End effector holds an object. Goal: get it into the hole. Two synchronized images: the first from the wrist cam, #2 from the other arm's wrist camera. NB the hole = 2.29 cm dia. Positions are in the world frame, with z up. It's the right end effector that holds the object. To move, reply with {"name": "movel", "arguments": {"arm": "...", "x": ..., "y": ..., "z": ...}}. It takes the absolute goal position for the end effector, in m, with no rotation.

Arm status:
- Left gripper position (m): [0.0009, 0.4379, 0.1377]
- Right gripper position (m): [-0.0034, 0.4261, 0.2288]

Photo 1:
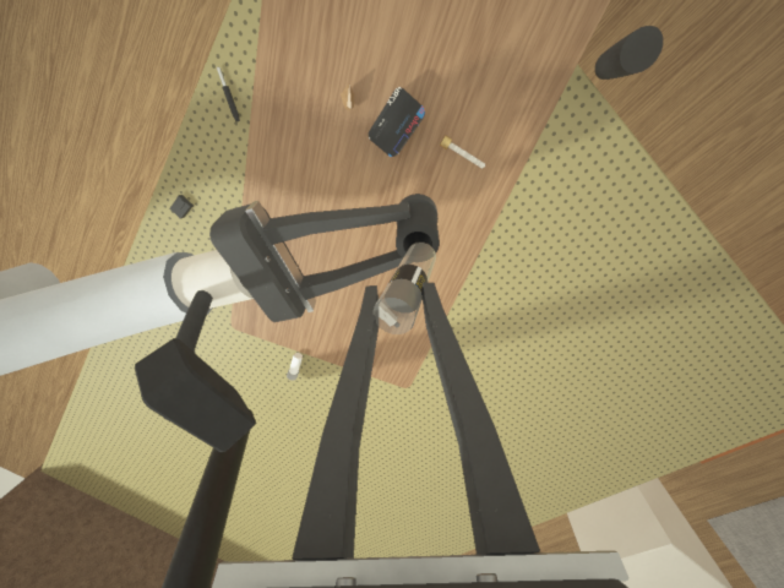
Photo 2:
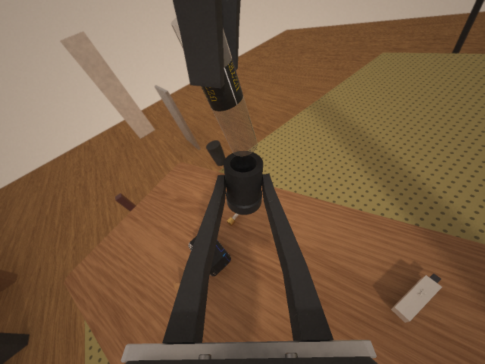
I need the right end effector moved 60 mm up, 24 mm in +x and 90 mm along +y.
{"name": "movel", "arguments": {"arm": "right", "x": 0.0206, "y": 0.5161, "z": 0.2888}}
